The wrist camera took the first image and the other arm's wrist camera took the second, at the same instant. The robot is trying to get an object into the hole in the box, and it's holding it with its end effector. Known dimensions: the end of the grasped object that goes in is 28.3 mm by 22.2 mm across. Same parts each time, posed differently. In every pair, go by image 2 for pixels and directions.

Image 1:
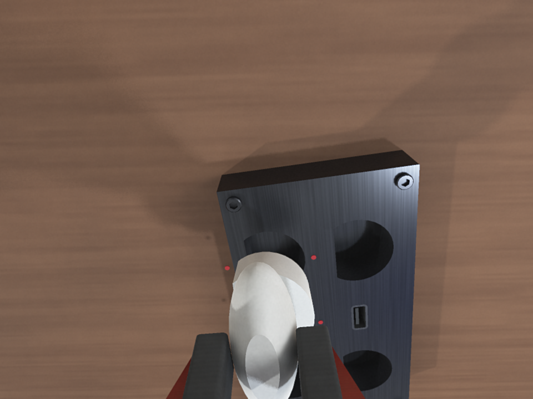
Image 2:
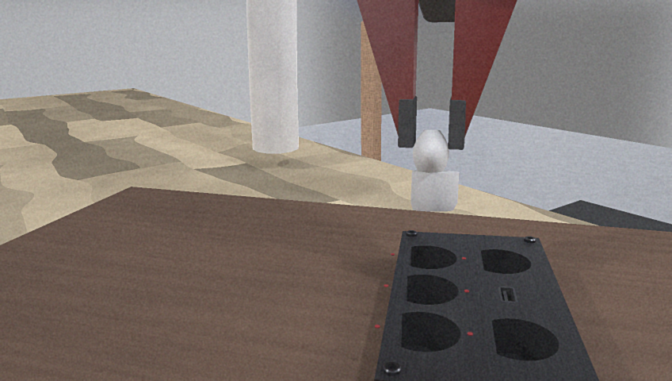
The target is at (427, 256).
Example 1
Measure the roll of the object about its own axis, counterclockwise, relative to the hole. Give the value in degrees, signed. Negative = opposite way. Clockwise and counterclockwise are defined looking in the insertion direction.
-3

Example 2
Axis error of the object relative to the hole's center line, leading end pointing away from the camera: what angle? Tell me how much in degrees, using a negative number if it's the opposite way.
-12
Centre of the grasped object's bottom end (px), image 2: (428, 208)
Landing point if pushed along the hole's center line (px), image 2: (427, 251)

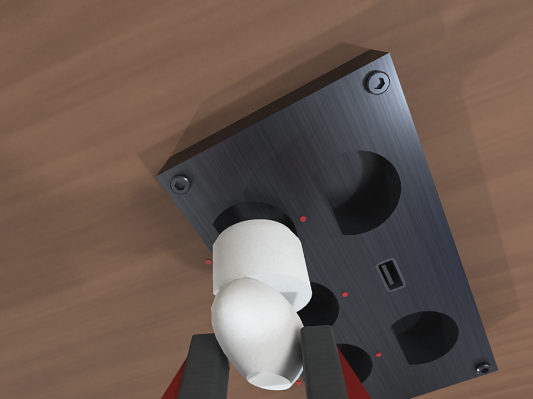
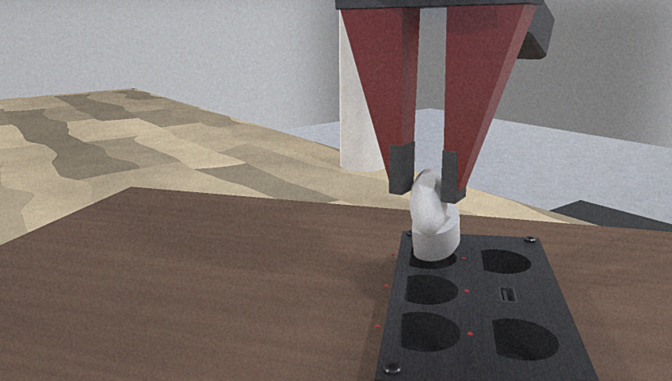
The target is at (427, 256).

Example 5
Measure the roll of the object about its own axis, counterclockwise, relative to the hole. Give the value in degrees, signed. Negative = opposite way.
0

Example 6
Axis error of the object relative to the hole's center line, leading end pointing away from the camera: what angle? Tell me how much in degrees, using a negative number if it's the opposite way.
21
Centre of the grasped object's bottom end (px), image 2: (431, 243)
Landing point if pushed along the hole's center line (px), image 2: (431, 255)

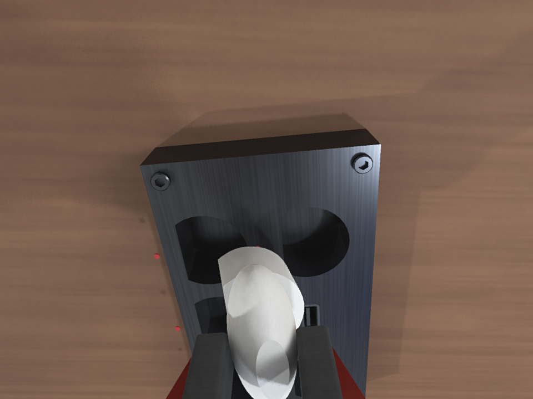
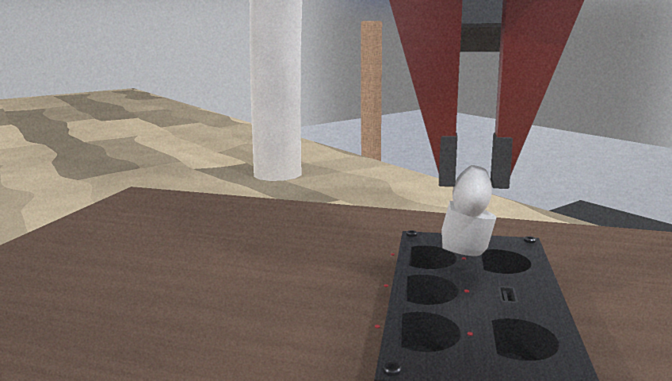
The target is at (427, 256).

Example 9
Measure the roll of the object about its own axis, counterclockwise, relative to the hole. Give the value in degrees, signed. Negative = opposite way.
0

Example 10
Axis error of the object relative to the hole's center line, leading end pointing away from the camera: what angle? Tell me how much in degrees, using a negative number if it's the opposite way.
-7
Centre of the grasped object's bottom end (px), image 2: (456, 246)
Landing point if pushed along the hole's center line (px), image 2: (455, 263)

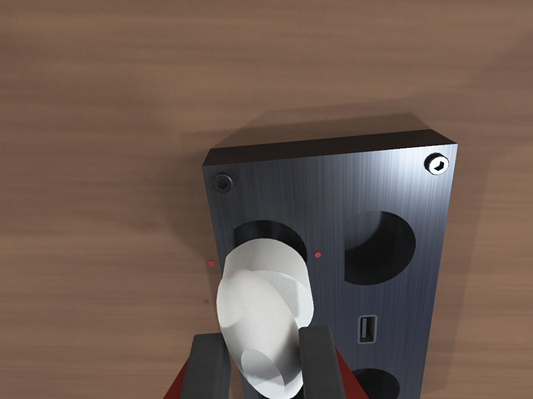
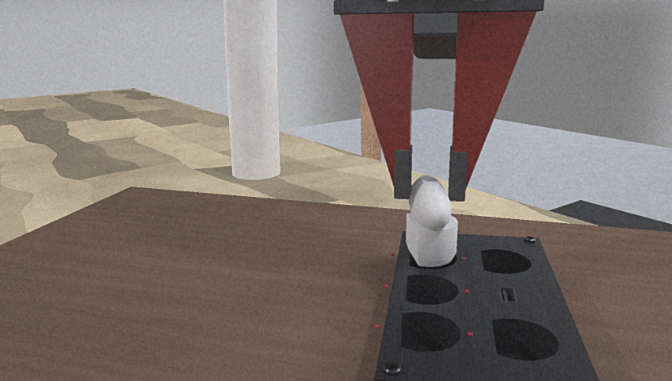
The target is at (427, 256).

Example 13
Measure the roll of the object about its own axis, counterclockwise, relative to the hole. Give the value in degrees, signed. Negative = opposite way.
17

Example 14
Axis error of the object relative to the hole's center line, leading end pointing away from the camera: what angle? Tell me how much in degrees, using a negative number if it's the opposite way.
0
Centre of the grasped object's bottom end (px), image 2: (427, 256)
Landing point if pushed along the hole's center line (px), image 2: (427, 259)
